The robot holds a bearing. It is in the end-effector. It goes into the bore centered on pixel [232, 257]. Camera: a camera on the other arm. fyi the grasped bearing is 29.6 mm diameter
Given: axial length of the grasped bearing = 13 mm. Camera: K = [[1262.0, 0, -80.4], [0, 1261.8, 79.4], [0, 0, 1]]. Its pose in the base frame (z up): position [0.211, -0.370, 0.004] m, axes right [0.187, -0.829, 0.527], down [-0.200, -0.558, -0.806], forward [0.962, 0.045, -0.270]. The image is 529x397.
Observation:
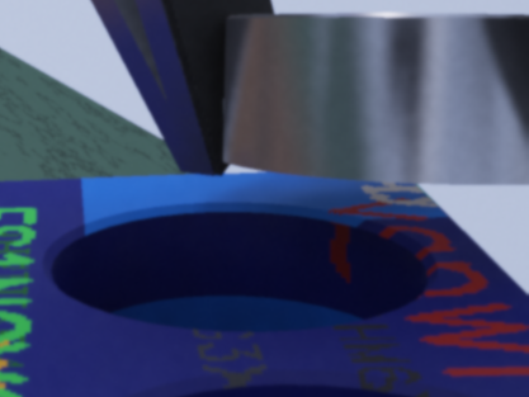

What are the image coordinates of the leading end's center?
(400, 165)

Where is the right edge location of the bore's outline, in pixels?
(427, 264)

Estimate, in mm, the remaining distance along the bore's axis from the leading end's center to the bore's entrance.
5.4 mm

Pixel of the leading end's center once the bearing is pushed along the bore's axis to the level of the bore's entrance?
(399, 225)

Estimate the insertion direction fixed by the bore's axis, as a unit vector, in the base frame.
[0.00, -0.59, -0.81]

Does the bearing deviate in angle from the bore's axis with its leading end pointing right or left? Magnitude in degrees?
left, 2°

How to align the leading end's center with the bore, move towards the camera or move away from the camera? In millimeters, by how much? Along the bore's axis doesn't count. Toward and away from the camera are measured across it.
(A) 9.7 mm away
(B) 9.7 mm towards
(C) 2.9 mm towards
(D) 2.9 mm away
B

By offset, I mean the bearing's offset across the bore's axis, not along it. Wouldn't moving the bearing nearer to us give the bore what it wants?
Yes

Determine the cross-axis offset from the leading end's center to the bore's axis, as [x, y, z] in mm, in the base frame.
[-8.2, 11.6, -8.5]

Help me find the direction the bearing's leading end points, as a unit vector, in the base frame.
[-0.17, -0.55, -0.82]

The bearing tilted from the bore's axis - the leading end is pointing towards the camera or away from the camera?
towards

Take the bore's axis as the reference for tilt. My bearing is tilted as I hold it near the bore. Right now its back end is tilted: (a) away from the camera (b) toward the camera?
a

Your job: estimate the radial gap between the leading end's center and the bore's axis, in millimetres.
16.6 mm
